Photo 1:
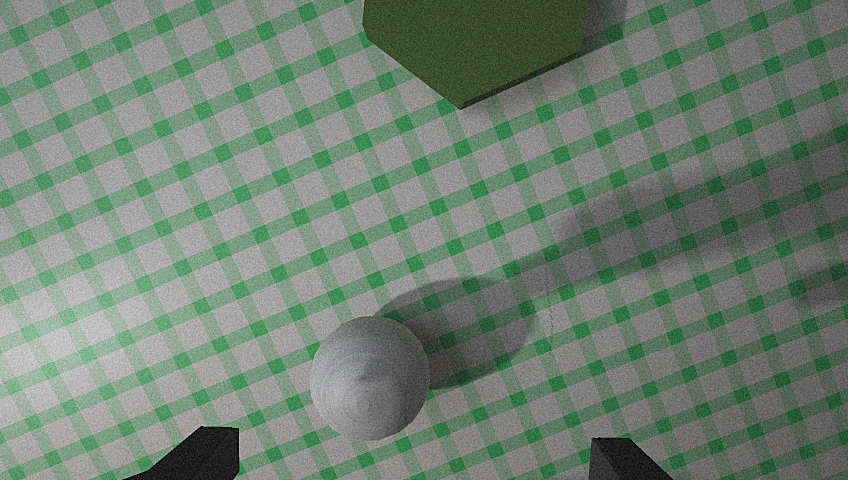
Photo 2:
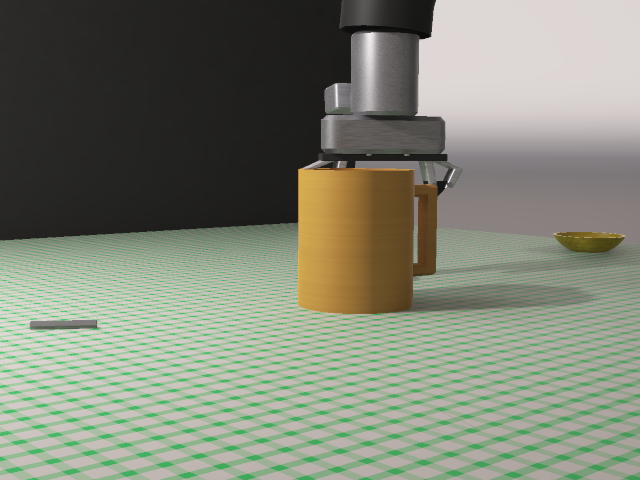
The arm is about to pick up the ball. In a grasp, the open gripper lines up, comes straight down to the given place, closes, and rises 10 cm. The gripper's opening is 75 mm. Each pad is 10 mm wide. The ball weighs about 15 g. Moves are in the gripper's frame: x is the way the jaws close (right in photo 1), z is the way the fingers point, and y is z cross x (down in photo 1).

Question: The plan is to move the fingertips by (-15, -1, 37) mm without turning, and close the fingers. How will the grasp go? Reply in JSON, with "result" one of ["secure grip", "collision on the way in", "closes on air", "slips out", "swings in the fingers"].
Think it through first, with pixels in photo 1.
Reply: Open fingertips: (241, 372) and (492, 379)
Their height above the table: 21 mm
Way in: clear.
The fingers overlap it by 15 mm from their tips.
Width at the pads: 34 mm
Once gripped, the pads press on it about 10° from head-on.
Weight: about 15 g
Center of mass: (370, 375), 1 mm horizontally from the middle of where it's gripped
The pads can hold that.
Answer: {"result": "secure grip"}
